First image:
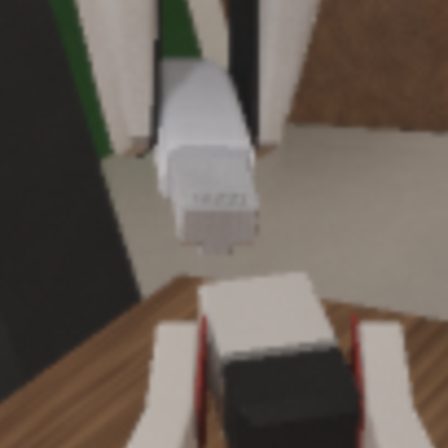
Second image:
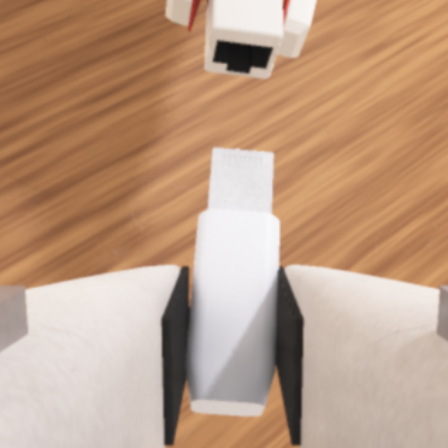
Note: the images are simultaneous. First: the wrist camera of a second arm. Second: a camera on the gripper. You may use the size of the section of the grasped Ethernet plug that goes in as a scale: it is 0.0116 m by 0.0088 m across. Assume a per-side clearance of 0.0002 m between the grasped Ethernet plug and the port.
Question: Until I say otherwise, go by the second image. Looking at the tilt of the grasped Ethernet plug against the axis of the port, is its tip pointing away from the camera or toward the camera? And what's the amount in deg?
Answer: away, 4°
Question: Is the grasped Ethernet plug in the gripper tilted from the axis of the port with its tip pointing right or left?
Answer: right
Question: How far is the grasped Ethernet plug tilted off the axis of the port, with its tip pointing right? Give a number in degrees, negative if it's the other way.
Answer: 3
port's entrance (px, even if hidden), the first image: [254, 320]
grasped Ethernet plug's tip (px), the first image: [219, 225]
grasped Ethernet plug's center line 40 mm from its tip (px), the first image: [191, 103]
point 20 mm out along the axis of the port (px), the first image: [226, 245]
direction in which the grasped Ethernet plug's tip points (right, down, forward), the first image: [0.14, 0.64, -0.75]
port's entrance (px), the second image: [242, 54]
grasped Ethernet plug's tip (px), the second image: [242, 159]
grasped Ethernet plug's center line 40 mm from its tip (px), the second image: [230, 354]
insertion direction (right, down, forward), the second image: [0.01, -0.93, 0.38]
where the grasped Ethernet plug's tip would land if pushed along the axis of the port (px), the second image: [242, 54]
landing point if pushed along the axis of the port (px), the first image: [253, 320]
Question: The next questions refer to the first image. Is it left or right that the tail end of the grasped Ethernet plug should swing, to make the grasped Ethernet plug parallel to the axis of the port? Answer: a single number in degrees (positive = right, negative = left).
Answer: -4
